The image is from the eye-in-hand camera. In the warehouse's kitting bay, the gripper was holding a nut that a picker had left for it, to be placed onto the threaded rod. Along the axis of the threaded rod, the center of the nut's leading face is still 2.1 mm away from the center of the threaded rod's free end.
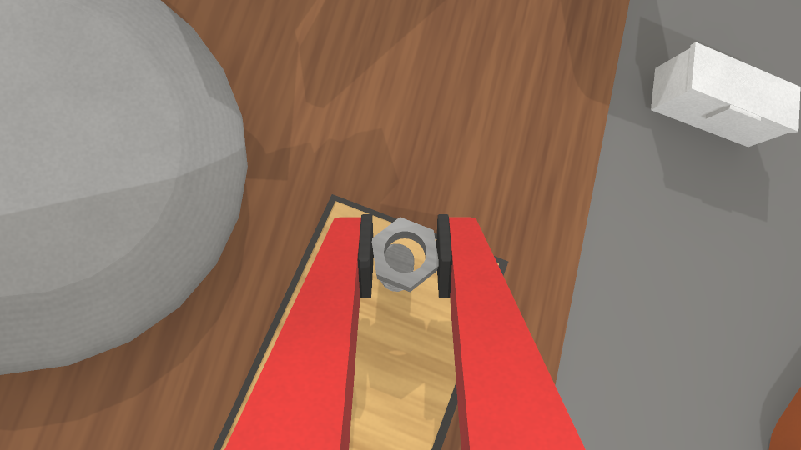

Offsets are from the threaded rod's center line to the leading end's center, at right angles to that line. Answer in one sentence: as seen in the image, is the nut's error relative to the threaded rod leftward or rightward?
Its error is rightward.
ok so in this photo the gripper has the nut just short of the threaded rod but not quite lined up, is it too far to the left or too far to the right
too far to the right
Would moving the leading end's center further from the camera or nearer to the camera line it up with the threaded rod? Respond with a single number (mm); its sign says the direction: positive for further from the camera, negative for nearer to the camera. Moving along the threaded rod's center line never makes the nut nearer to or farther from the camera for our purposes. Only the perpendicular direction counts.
0.1
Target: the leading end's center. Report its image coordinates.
[404, 258]
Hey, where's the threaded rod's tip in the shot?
[396, 260]
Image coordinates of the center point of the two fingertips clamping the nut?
[405, 233]
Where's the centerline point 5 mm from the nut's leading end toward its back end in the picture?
[405, 253]
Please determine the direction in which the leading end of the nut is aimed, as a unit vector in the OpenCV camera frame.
[-0.01, 0.23, 0.97]
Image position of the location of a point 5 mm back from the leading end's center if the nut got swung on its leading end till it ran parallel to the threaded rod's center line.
[405, 251]
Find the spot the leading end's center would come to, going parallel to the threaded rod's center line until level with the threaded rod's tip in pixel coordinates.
[404, 260]
